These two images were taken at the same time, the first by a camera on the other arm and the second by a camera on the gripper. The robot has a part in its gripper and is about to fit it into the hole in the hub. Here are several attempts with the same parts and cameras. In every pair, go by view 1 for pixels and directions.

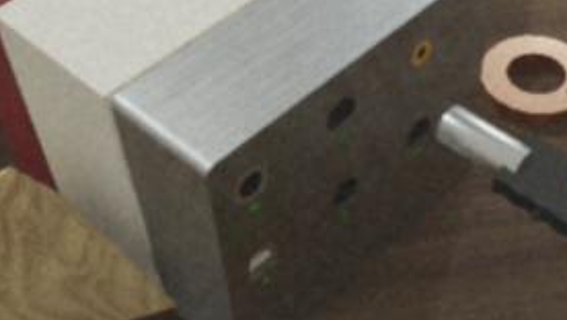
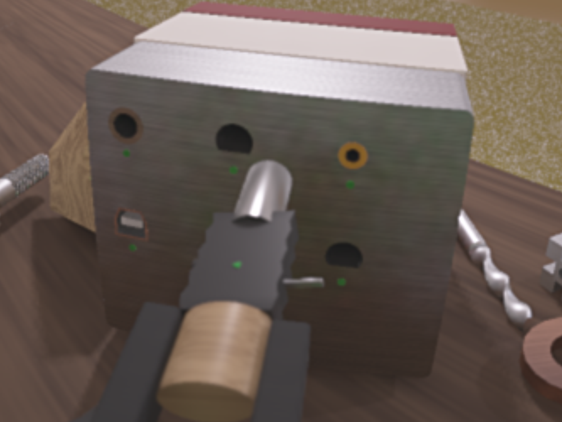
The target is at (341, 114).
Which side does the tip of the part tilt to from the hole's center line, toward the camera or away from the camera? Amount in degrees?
5.8° toward

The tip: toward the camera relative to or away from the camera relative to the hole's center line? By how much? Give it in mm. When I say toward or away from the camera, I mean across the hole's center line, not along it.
6.4 mm away
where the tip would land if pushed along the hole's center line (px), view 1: (379, 79)

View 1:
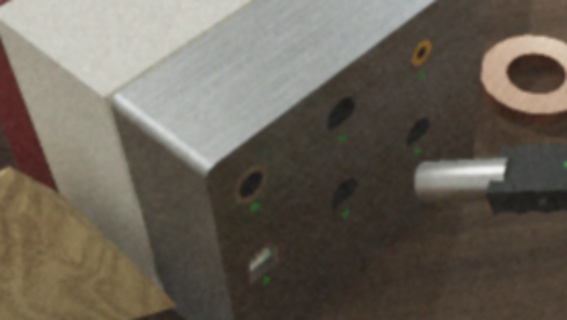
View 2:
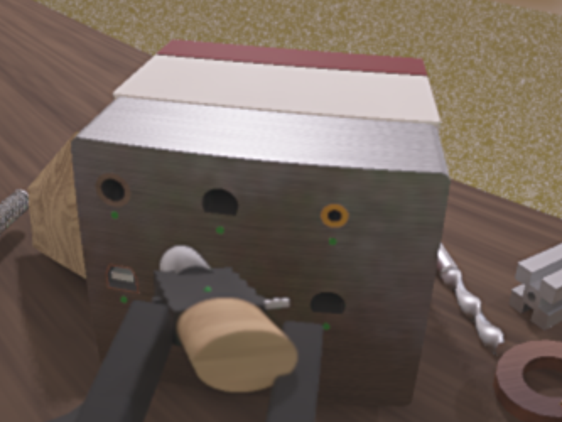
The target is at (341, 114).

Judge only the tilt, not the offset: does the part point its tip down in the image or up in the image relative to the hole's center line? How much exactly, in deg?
32.3° down

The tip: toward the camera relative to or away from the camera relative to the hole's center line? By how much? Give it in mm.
1.0 mm toward
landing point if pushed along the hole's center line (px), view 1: (333, 122)

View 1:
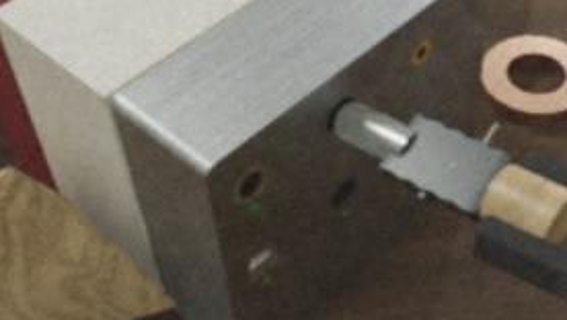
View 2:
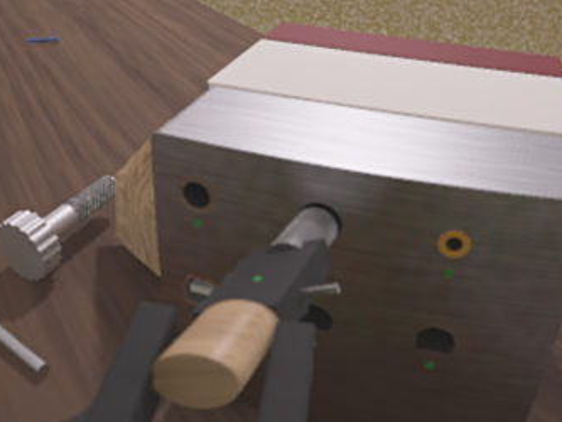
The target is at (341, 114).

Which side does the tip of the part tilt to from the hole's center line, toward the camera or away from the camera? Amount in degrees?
10.0° away

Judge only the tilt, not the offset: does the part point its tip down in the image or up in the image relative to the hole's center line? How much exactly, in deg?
6.2° down

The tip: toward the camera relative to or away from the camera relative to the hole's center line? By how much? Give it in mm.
0.1 mm toward
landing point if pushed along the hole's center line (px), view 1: (340, 115)

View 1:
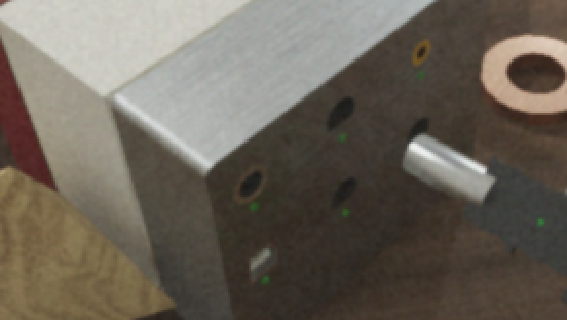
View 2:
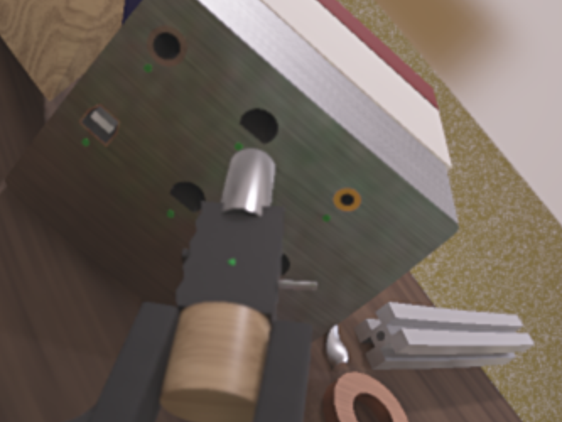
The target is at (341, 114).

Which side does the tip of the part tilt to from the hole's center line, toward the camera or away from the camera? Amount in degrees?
3.1° toward

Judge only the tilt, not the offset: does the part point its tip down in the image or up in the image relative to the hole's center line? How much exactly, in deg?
4.2° down

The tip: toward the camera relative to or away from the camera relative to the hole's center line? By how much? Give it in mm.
1.5 mm toward
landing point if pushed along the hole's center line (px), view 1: (343, 105)
